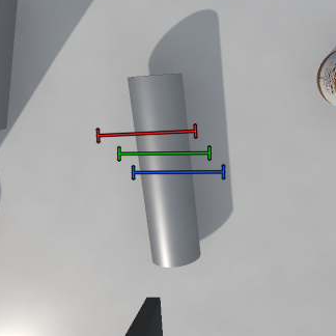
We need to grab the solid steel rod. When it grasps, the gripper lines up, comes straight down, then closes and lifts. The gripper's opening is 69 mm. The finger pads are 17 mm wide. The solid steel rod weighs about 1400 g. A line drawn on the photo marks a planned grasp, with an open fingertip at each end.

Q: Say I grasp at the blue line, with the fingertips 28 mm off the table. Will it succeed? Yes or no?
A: No
